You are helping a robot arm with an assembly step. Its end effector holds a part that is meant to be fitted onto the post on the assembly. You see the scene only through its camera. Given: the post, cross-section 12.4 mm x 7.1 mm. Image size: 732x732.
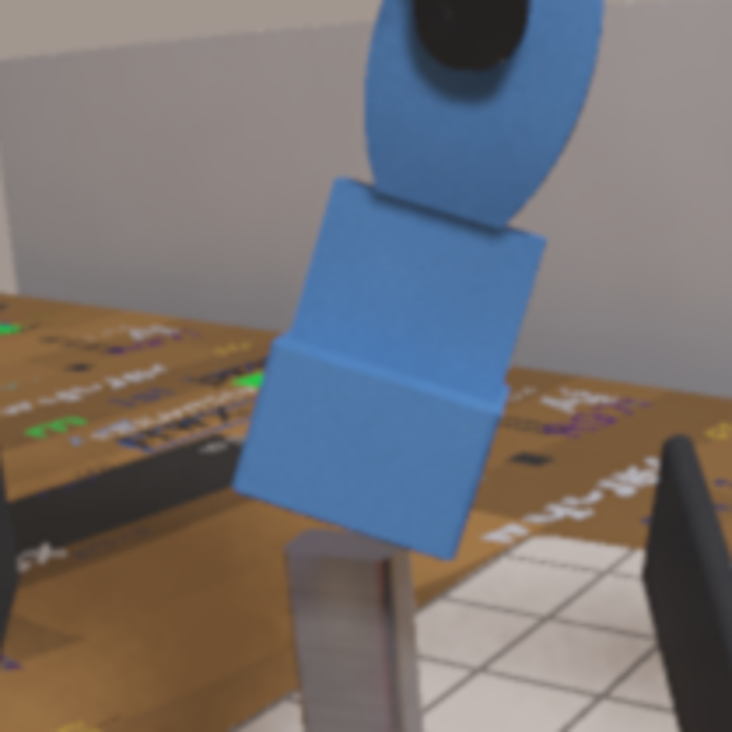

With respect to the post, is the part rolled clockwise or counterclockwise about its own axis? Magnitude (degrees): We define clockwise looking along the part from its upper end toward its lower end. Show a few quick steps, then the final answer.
Across its lower end, its midline runs from (248, 471) to (460, 540)
Matched to the post, that would run from (259, 466) to (454, 547)
So it's rolled about 15° counterclockwise
So: counterclockwise, 15°
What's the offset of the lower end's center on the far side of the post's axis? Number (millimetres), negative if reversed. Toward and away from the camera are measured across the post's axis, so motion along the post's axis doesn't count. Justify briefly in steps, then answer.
Lower end at (354, 506), post at (345, 543)
Gap along the axis ≈ 5.5 mm
Pushed straight on, it lands at (358, 557)
Its miss has a component of 14.7 px towards the camera
Scale that way ≈ 3.49 px/mm
Offset = 14.7 / 3.49 = 4.2 mm
So: -4.2
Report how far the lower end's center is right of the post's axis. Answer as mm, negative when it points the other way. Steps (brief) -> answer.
Lower end at (354, 506), post at (345, 543)
Gap along the axis ≈ 5.5 mm
Pushed straight on, it lands at (358, 557)
Its miss has a component of 11.7 px right
Scale that way ≈ 9.79 px/mm
Offset = 11.7 / 9.79 = 1.2 mm
So: 1.2
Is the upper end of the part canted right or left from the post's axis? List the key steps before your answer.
Lower end at (354, 506)
30 mm back along its center line: (440, 216)
If it were straight, that would be at (326, 206)
The difference has a component of 113.4 px right
At about 10.49 px/mm, that's 113.4 / 10.49 = 10.8 mm
Its upper end leans asin(10.8 / 30) = 21° that way, so its lower end points left
So: right
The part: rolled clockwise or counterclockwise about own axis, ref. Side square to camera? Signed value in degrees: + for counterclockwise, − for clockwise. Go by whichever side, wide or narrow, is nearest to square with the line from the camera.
-5
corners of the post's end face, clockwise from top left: (277, 551), (308, 527), (414, 536), (386, 561)
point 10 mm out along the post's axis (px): (337, 452)
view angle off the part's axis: 74°
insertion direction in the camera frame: [0.09, 0.96, 0.25]
